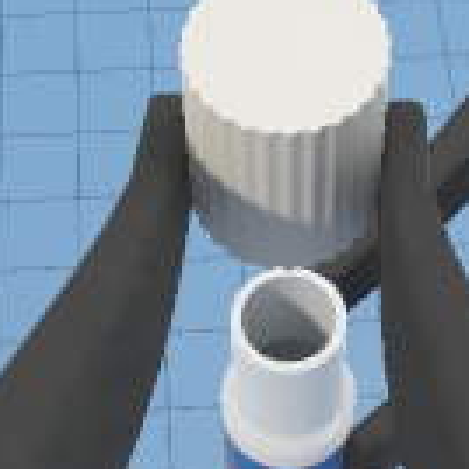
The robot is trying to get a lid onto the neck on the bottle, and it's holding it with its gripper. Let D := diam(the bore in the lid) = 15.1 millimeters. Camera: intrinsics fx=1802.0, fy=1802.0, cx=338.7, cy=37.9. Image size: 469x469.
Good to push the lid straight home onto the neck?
Yes. It's lined up and straight, so push it straight on.

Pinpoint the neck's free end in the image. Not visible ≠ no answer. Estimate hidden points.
(288, 318)

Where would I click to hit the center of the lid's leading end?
(285, 186)

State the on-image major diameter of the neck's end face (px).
117 px

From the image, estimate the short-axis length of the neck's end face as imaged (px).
105 px

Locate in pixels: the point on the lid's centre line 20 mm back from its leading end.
(285, 74)

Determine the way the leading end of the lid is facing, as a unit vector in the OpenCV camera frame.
[-0.03, 0.58, 0.81]

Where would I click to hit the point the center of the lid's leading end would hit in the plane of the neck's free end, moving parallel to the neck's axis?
(285, 319)
